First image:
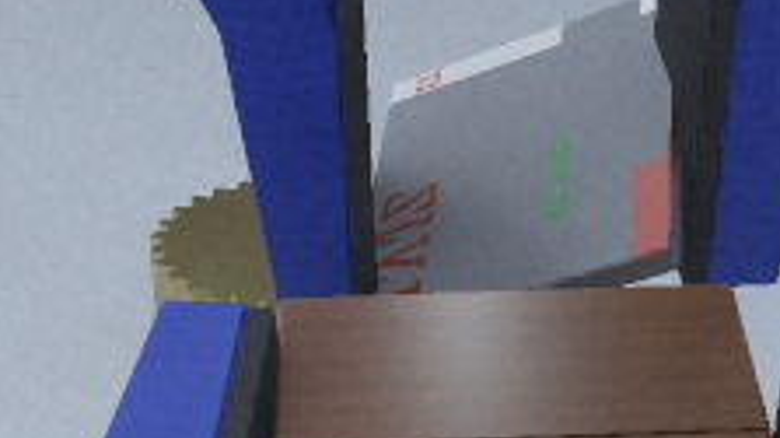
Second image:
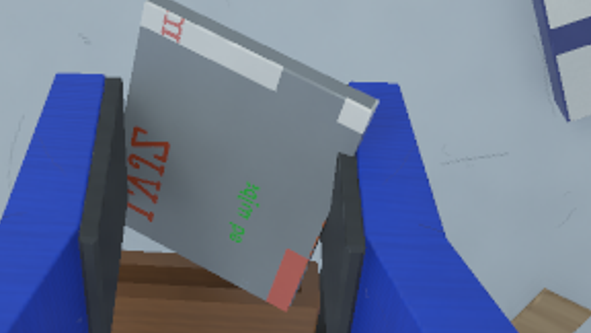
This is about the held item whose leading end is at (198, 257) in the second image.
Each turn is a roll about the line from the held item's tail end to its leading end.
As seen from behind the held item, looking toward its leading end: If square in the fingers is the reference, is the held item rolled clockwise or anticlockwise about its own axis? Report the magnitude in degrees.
clockwise, 25°
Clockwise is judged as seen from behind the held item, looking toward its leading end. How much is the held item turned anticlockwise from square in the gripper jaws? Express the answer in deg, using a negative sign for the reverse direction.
-25
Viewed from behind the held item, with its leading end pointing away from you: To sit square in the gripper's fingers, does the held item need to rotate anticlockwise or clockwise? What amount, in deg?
anticlockwise, 25°
